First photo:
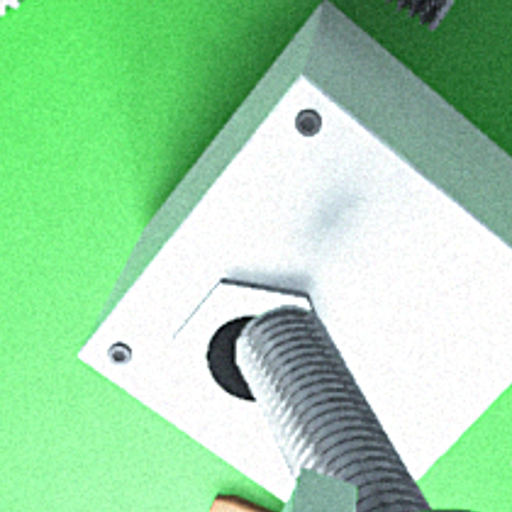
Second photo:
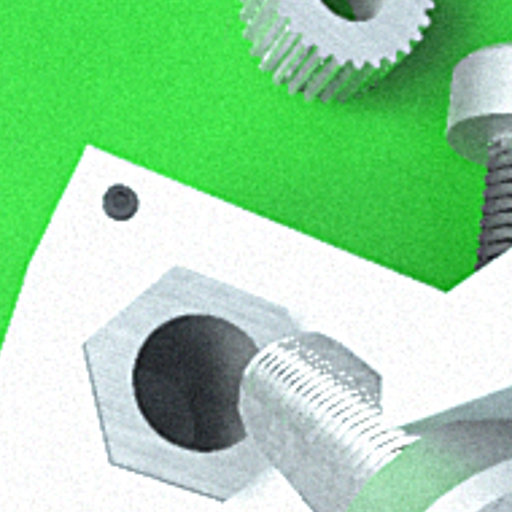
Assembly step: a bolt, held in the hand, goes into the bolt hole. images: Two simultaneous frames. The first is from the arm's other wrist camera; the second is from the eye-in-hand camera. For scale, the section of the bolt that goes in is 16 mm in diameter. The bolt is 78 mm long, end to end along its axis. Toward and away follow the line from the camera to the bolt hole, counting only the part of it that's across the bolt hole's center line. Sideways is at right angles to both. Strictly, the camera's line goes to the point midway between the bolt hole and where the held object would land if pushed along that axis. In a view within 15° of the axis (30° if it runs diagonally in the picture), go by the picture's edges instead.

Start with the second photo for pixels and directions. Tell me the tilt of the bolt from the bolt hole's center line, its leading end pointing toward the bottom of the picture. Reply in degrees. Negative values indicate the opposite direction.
-18
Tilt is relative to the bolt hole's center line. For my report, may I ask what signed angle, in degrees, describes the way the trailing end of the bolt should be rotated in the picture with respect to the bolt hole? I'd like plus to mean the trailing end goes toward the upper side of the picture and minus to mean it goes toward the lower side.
+18°
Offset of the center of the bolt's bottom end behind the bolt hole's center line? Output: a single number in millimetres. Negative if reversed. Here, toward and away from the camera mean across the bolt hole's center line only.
6.7
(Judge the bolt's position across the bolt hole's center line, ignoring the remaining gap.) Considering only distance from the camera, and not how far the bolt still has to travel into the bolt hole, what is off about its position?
It is too far from the camera
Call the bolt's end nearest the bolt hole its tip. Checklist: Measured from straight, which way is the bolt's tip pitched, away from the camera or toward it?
The tip is pitched 12° away from the camera.
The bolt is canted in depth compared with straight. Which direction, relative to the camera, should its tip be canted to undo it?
Toward the camera
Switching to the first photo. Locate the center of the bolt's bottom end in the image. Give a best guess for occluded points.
(281, 344)
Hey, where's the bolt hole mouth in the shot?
(253, 359)
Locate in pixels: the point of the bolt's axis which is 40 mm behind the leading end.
(356, 486)
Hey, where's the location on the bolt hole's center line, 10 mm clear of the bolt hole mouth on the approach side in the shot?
(248, 383)
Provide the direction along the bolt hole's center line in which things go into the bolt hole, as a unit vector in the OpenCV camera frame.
[-0.02, -0.47, 0.88]
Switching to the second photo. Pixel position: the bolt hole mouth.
(202, 383)
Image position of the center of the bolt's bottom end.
(302, 396)
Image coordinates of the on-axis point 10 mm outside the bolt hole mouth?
(220, 370)
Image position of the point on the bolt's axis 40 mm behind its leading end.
(404, 498)
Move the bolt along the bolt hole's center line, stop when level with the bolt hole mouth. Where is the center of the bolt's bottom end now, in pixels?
(278, 408)
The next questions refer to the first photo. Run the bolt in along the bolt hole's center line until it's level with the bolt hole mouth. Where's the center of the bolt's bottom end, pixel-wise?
(287, 318)
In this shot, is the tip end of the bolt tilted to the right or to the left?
It's tilted to the left.
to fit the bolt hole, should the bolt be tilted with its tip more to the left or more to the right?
right
